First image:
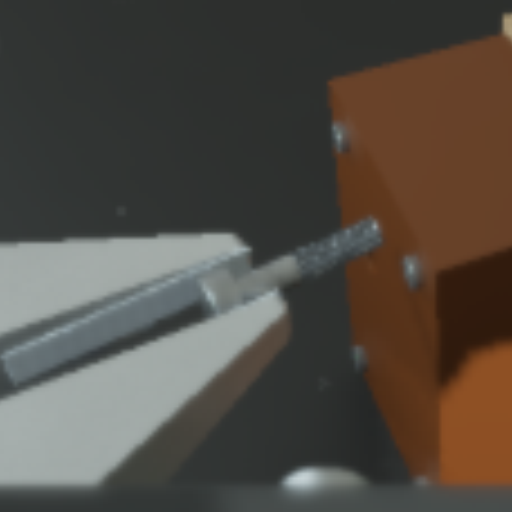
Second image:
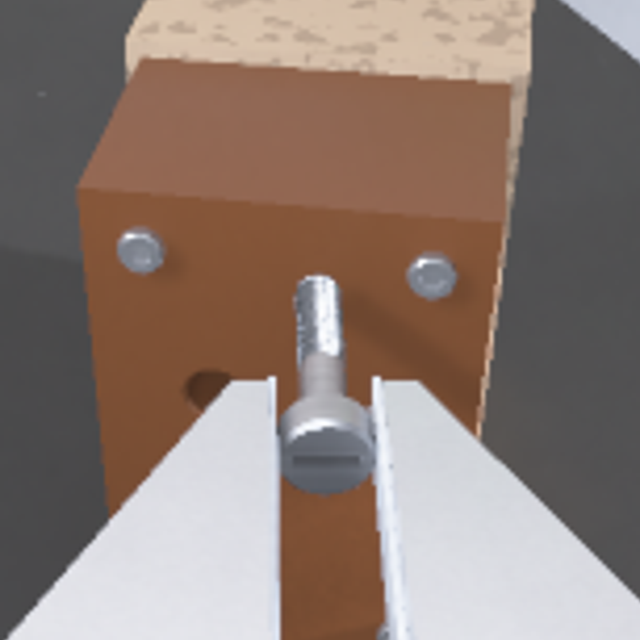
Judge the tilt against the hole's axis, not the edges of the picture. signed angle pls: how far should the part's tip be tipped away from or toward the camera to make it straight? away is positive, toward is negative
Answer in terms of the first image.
-6°
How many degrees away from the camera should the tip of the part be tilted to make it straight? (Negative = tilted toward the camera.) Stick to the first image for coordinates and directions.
-6°
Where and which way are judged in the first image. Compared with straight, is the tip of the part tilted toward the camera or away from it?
The tip is tilted 6° away from the camera.
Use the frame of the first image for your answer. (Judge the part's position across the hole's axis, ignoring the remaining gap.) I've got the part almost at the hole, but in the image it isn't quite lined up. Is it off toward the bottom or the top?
top
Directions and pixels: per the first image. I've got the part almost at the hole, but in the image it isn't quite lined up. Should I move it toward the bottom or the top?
bottom
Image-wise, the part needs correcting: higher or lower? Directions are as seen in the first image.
Lower
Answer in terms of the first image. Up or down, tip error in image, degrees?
Up 7°
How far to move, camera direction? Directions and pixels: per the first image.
16.9 mm away from the camera.
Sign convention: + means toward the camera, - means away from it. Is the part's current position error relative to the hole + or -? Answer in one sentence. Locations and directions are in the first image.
The error is +.
